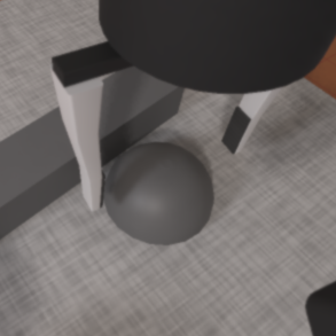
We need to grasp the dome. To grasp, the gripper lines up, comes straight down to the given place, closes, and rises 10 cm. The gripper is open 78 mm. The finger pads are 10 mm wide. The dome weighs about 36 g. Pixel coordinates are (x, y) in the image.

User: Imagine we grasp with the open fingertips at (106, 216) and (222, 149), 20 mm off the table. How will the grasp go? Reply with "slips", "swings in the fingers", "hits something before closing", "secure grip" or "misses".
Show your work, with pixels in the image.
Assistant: Way in: clear.
The fingers overlap it by 11 mm from their tips.
They meet a corner or a slope.
That's too steep for friction to hold.
Answer: slips
